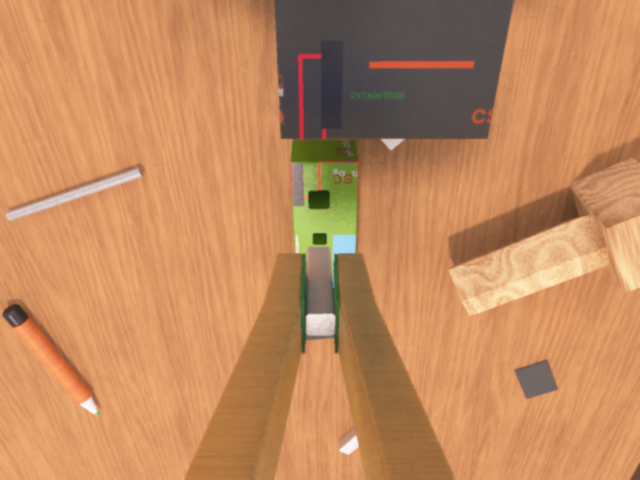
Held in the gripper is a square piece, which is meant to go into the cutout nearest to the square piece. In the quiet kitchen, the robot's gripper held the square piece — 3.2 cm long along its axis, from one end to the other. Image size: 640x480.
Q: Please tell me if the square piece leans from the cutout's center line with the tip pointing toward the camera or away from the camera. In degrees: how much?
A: 0°
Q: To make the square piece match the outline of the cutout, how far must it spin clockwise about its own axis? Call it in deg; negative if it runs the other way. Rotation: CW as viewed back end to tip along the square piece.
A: -1
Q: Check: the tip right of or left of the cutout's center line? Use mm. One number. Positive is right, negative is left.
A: -0.4
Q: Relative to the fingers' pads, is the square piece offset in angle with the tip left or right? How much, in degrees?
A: 1° left
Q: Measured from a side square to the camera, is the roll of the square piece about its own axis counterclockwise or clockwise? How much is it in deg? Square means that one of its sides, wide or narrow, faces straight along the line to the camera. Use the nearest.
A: 1° clockwise
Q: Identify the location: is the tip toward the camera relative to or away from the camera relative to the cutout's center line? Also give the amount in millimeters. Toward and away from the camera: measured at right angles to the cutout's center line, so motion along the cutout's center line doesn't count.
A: 2.5 mm toward
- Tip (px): (318, 256)
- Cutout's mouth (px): (319, 199)
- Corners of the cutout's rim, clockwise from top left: (307, 190), (330, 190), (330, 209), (308, 209)
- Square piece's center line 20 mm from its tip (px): (319, 296)
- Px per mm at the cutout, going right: 2.6
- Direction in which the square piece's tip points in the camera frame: [-0.02, -0.55, 0.84]
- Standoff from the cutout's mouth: 41.3 mm
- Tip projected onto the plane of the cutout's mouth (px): (318, 194)
